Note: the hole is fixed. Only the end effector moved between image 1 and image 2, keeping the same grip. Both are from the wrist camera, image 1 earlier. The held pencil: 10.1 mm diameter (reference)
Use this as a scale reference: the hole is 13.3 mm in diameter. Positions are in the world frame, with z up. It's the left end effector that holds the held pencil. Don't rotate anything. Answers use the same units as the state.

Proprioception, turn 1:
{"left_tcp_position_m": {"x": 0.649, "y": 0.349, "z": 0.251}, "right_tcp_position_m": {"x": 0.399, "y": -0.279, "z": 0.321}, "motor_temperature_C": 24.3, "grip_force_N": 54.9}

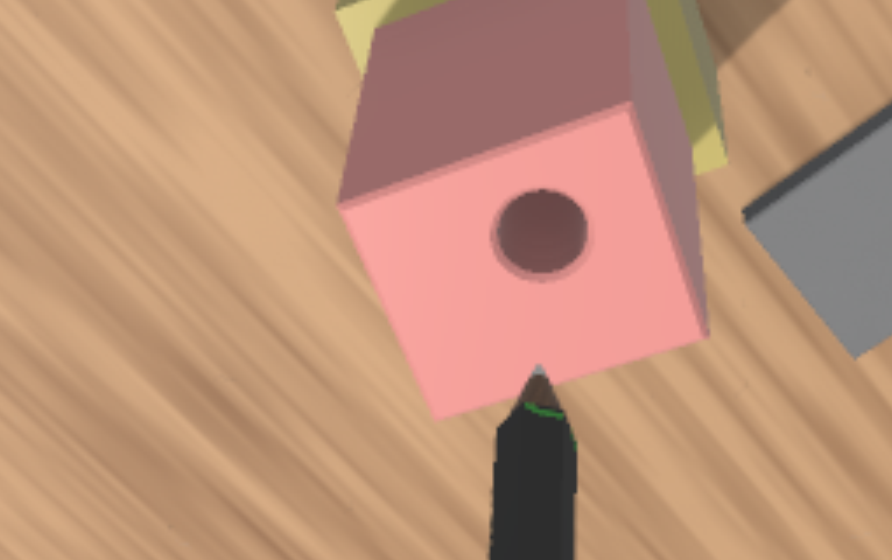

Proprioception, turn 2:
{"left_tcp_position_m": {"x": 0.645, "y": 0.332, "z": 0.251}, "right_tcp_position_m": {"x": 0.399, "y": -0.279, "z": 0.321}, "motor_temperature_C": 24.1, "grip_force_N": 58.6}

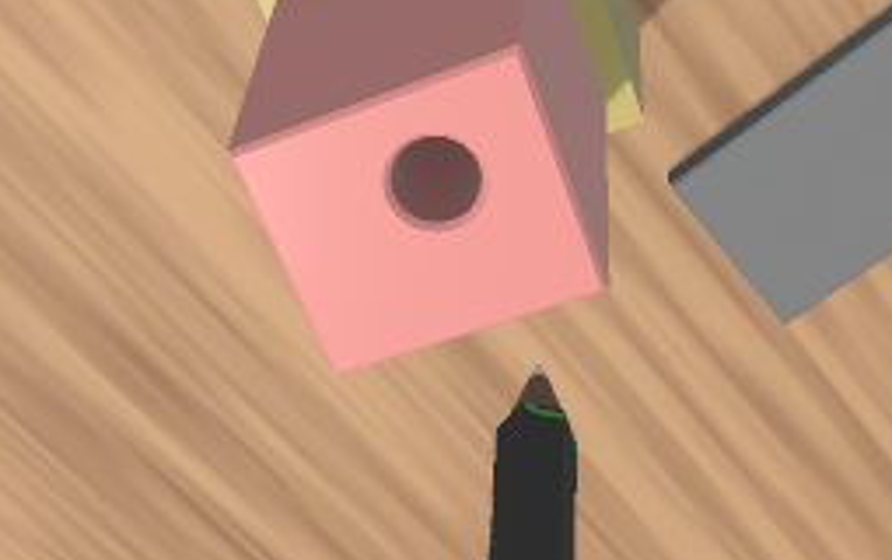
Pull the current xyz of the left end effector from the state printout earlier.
{"x": 0.645, "y": 0.332, "z": 0.251}
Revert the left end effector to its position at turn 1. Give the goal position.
{"x": 0.649, "y": 0.349, "z": 0.251}
